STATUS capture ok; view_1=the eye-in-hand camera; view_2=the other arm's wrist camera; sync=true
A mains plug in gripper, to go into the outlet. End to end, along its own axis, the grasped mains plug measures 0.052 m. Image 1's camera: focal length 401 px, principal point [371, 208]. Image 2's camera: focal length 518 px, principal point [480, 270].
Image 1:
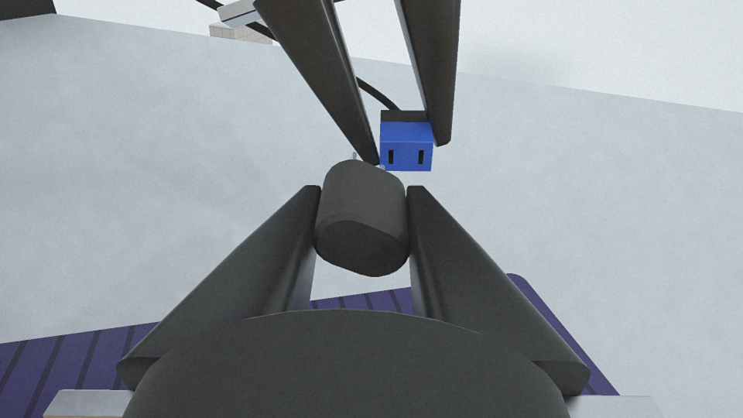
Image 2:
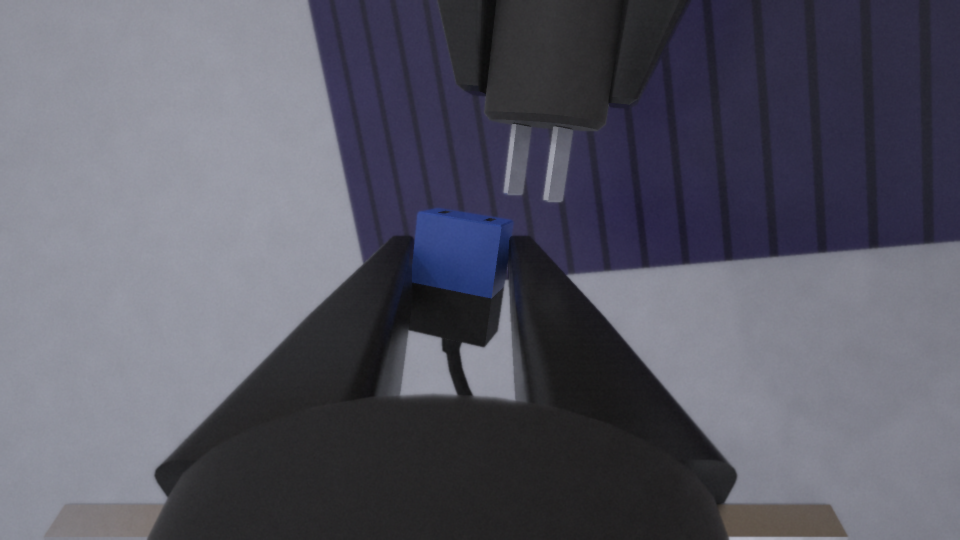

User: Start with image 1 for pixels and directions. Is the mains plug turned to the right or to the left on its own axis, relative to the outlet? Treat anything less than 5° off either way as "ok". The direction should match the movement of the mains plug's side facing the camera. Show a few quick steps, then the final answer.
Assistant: Across its tip, its midline runs from [350, 157] to [381, 170]
Matched to the outlet, that would run from [348, 164] to [383, 164]
So it's rolled about 27° to the right
Final answer: right

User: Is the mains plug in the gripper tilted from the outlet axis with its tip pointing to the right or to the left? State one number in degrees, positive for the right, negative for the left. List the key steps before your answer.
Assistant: Tip at [365, 164]
50 mm back along its center line: [361, 246]
If it were straight, that would be at [358, 246]
The difference has a component of 2.7 px to the right
At about 3.21 px/mm, that's 2.7 / 3.21 = 0.8 mm
Its tail end leans asin(0.8 / 50) = 1° that way, so its tip points to the left
Final answer: -1

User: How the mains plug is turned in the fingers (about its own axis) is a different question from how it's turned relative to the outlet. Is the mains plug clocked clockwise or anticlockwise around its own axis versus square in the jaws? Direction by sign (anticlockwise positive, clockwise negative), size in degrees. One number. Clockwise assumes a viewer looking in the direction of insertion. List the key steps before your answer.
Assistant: Across its tip, its midline runs from [350, 157] to [381, 170]
Square in the fingers, that would run from [348, 164] to [383, 164]
So it's rolled about 27° clockwise
Final answer: -27

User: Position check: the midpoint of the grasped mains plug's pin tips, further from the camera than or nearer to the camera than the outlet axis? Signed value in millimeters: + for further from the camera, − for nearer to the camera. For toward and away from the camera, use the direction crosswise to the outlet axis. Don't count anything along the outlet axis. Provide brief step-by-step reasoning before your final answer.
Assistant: Image 1: tip at [365, 164], outlet at [405, 157]
Image 2: tip at [532, 198], outlet at [467, 215]
Let g be the gap along the axis, d the offset away from image 1's camera, and s the offset to the right in image 1
s ≈ -16.7 mm
In image 1 it looks 1.5 mm out along the axis: 0.49 g + 0.86 d + 0.08 s = 1.5
In image 2 it looks 6.5 mm out along the axis: 0.99 g + 0.12 d + 0.03 s = 6.5
Solving: g = 7.2 mm, d = -0.8 mm
Final answer: -0.8
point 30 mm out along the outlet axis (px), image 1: [408, 198]
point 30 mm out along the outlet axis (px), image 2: [481, 98]
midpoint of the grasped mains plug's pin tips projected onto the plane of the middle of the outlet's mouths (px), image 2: [528, 226]
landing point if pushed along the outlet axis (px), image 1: [366, 155]
